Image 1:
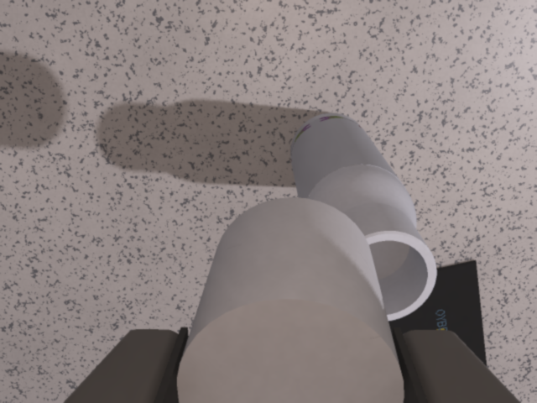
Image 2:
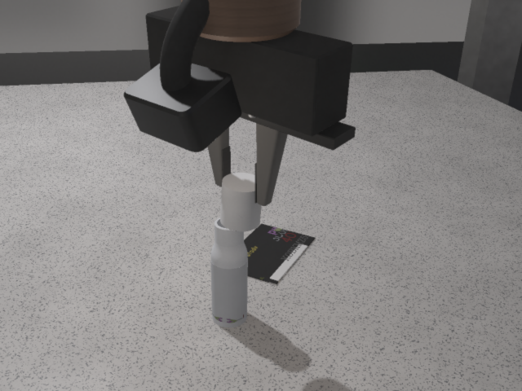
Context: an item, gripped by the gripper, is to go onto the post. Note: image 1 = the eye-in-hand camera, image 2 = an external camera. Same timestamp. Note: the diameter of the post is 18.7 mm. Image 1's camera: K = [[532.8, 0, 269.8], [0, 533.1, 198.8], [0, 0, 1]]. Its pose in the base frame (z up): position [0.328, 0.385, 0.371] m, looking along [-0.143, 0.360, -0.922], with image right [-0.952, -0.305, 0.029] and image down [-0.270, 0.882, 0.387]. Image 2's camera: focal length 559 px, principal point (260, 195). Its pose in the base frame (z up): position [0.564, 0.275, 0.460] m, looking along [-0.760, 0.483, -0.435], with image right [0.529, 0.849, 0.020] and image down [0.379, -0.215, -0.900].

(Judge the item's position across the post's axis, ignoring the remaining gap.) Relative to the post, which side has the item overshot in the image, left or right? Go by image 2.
Right
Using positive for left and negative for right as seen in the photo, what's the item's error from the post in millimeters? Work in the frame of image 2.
-6.8 mm
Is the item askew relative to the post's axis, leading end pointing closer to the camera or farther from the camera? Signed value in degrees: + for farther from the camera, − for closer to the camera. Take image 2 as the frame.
4
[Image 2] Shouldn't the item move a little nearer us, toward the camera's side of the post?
No
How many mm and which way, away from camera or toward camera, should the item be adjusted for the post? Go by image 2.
17.9 mm away from the camera.
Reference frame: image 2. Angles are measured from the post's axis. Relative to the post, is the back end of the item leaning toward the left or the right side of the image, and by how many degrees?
Toward the right side, 3 degrees
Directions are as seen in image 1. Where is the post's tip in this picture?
(384, 279)
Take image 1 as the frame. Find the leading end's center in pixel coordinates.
(293, 269)
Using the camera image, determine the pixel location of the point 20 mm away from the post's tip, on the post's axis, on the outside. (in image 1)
(416, 352)
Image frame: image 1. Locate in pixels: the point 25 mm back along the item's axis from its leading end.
(289, 386)
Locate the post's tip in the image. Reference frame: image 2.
(229, 222)
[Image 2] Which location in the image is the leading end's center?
(240, 220)
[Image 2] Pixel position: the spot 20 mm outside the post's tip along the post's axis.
(228, 194)
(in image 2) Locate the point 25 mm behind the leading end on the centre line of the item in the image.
(242, 184)
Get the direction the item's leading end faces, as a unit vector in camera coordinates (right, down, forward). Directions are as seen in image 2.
[-0.08, 0.87, 0.49]
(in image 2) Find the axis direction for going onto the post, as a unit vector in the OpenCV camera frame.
[-0.02, 0.90, 0.44]
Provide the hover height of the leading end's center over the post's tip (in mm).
10.8 mm
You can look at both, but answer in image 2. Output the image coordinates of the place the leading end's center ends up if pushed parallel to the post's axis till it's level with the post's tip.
(240, 236)
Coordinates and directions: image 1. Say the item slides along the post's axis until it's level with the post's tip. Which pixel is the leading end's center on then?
(288, 237)
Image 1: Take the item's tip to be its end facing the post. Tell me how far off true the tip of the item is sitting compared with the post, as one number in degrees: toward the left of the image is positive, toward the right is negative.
-5°
